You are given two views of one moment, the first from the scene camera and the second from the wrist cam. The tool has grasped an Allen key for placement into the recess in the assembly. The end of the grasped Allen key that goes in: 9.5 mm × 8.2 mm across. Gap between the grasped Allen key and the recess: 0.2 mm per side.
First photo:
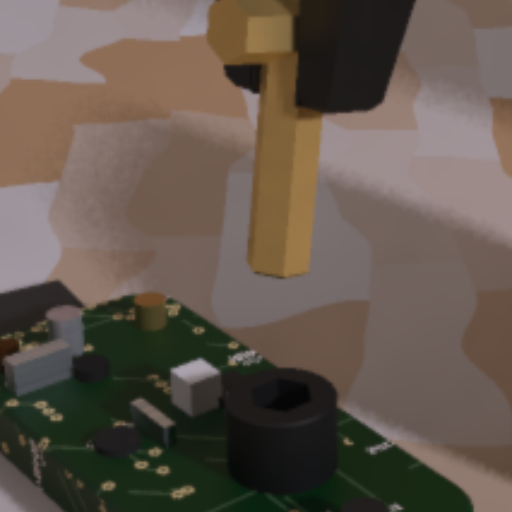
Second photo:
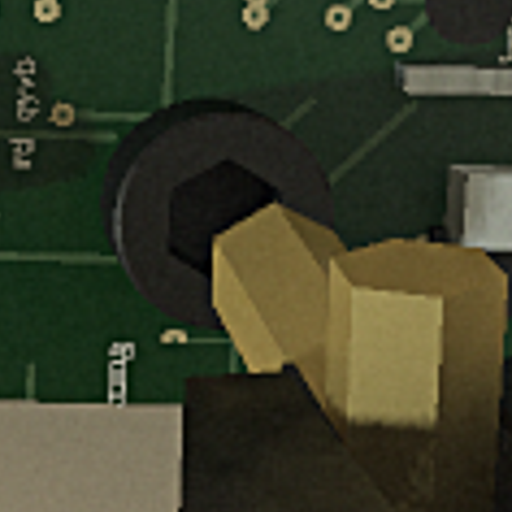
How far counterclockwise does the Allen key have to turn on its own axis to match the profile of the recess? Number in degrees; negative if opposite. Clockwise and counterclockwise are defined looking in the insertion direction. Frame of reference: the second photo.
-4

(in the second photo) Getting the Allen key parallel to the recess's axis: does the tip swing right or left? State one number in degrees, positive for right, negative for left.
+4

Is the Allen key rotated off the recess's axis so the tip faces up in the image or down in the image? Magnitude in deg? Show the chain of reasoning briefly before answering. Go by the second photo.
Tip at (270, 265)
30 mm back along its center line: (383, 440)
If it were straight, that would be at (357, 350)
The difference has a component of 92.1 px down in the image
At about 17.24 px/mm, that's 92.1 / 17.24 = 5.3 mm
Its rear end leans asin(5.3 / 30) = 10° that way, so its tip points up in the image
Answer: up, 10°

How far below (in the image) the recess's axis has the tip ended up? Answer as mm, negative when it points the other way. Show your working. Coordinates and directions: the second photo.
Tip at (270, 265), recess at (225, 222)
Gap along the axis ≈ 21.1 mm
Pushed straight in, it lands at (226, 221)
Its miss has a component of 1.1 px up in the image
Scale that way ≈ 12.83 px/mm
Offset = 1.1 / 12.83 = 0.1 mm
Answer: -0.1
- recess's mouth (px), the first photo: (281, 394)
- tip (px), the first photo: (277, 270)
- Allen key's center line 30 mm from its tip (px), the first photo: (294, 64)
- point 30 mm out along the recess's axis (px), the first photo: (276, 213)
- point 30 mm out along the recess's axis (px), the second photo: (291, 288)
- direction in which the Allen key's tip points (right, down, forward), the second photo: [-0.05, -0.38, 0.92]
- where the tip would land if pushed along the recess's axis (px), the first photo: (280, 394)
